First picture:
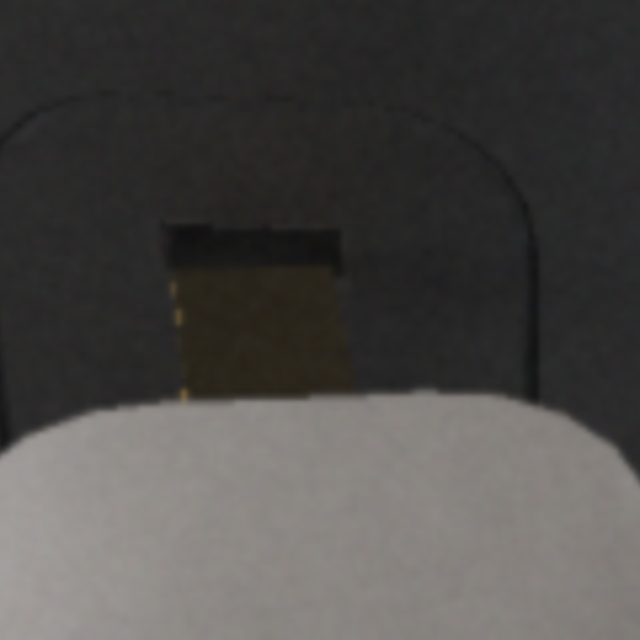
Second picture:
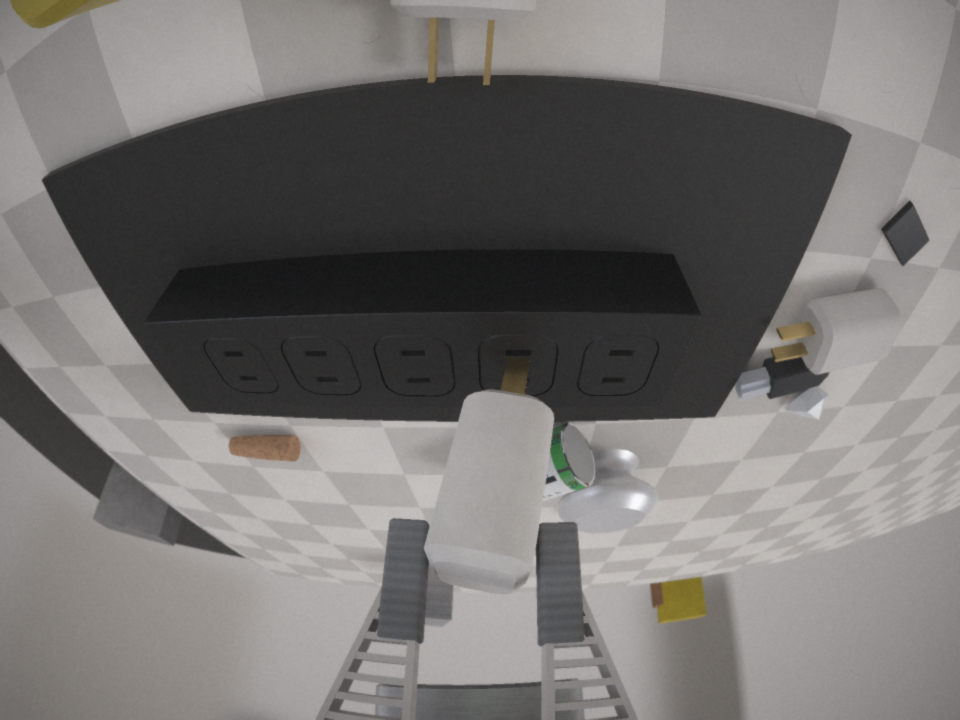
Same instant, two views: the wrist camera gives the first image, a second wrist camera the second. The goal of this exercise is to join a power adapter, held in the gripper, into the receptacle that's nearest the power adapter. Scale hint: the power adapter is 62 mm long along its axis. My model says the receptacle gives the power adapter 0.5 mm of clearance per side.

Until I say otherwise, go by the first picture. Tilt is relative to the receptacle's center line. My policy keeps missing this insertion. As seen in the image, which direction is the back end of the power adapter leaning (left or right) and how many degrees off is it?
Right, 10 degrees
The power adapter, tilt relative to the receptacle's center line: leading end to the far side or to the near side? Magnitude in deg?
2 degrees to the far side
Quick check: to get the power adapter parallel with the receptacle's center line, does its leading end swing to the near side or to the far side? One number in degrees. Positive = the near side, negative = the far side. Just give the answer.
2
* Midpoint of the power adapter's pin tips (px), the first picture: (255, 393)
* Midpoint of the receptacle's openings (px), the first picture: (259, 371)
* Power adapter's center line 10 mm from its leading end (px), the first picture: (279, 544)
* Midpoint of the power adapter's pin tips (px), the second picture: (517, 372)
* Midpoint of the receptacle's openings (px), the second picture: (517, 368)
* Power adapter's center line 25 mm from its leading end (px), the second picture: (503, 444)
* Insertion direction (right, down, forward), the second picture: [0.02, -0.76, 0.65]
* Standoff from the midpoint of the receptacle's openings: 1.6 mm
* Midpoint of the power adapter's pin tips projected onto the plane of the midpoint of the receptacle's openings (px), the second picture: (517, 368)
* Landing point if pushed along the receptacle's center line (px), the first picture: (259, 372)
